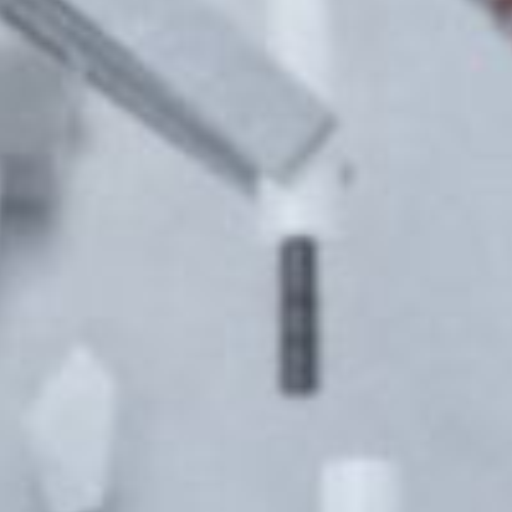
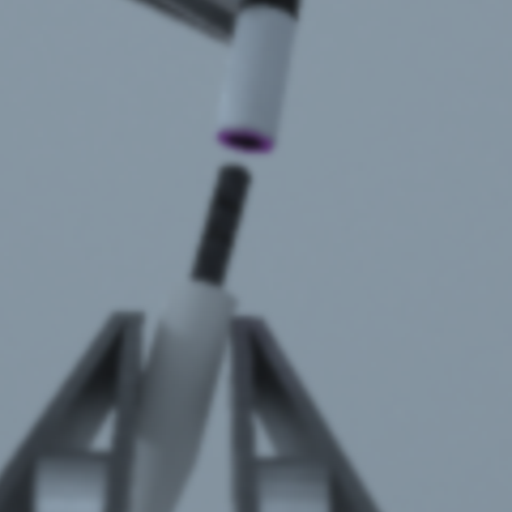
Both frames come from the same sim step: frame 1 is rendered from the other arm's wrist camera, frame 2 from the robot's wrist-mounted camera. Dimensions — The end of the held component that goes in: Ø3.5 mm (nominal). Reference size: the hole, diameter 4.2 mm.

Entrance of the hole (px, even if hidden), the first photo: x=363, y=459
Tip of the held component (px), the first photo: x=299, y=396
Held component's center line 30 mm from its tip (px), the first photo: x=298, y=61
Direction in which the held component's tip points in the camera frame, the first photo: [0.00, 0.99, -0.17]
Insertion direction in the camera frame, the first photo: [-0.02, 0.97, -0.24]
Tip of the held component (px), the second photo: x=237, y=168
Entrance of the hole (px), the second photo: x=245, y=141
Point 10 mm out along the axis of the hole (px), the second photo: x=229, y=227
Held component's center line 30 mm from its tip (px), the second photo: x=161, y=449
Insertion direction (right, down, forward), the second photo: [0.19, -0.86, 0.48]
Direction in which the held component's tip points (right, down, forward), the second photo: [0.26, -0.83, 0.48]
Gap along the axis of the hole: 5.4 mm
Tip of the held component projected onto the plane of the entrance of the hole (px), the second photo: x=245, y=121
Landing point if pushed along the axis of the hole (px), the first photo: x=297, y=458
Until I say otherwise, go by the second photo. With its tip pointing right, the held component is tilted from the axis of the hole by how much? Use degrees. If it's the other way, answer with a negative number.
4
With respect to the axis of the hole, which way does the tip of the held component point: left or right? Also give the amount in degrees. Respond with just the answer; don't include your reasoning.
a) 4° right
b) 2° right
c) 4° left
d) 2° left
a
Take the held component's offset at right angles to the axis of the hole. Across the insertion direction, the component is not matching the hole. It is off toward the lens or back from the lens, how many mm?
Toward the lens, 5.7 mm.
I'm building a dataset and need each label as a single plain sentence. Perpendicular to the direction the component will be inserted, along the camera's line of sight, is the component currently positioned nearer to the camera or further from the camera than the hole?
It is positioned nearer to the camera.
